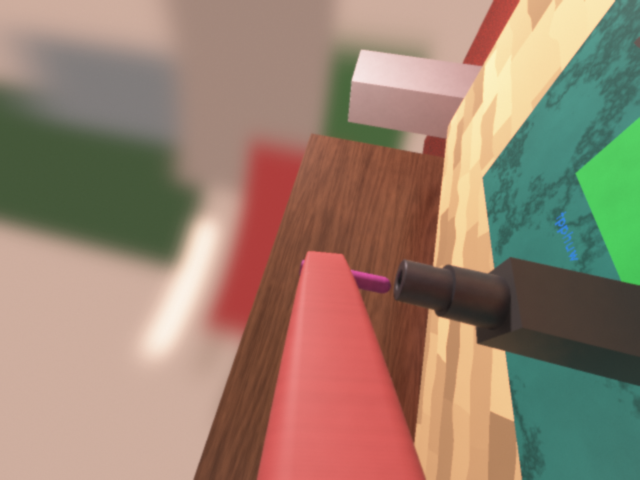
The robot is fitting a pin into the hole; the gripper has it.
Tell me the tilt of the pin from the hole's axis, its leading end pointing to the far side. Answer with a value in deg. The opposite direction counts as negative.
-1
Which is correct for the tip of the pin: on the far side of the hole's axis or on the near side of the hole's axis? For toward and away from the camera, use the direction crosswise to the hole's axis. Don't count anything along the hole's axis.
far side
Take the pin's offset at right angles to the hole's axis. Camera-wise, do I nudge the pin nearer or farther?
nearer
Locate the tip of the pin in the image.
[390, 287]
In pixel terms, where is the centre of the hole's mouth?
[399, 279]
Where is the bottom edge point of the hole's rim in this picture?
[397, 289]
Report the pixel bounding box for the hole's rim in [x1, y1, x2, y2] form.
[396, 269, 402, 289]
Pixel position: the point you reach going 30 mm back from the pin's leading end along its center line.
[320, 271]
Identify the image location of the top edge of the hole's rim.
[401, 269]
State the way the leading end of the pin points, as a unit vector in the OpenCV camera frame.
[0.97, 0.19, -0.14]
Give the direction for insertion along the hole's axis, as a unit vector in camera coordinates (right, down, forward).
[0.97, 0.22, -0.12]
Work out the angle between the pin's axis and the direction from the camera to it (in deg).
81°
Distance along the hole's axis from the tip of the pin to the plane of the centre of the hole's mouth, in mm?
1.9 mm
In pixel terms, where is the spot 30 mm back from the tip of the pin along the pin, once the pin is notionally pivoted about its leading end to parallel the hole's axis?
[320, 269]
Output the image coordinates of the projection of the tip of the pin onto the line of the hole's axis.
[394, 278]
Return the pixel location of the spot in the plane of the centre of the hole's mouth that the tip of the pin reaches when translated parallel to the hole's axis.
[395, 288]
